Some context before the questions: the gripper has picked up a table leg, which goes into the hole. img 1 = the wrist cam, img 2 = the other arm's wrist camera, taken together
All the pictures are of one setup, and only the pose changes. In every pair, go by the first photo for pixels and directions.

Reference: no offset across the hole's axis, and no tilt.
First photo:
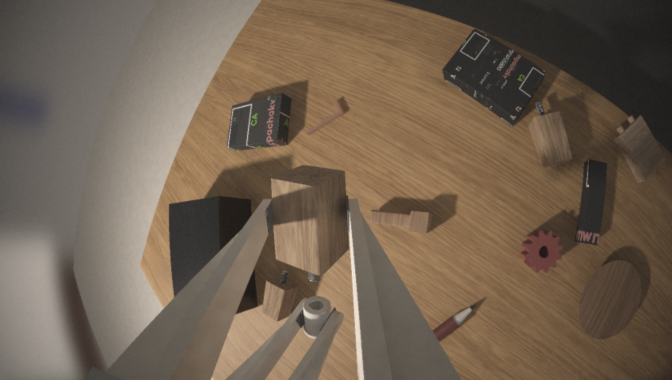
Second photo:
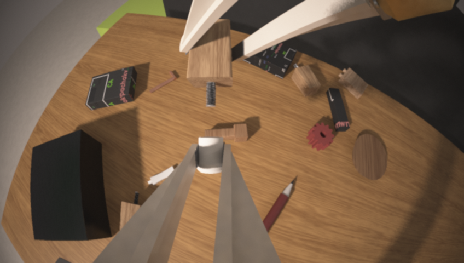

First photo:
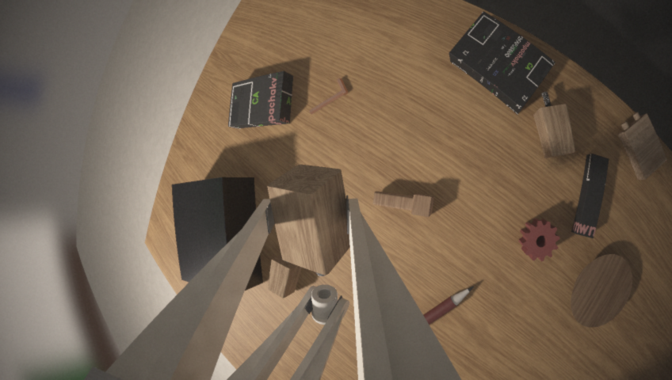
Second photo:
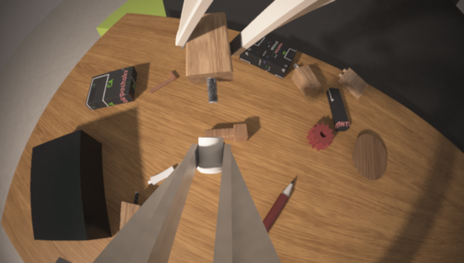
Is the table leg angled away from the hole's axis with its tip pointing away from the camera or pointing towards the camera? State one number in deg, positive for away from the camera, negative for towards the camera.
-0.7
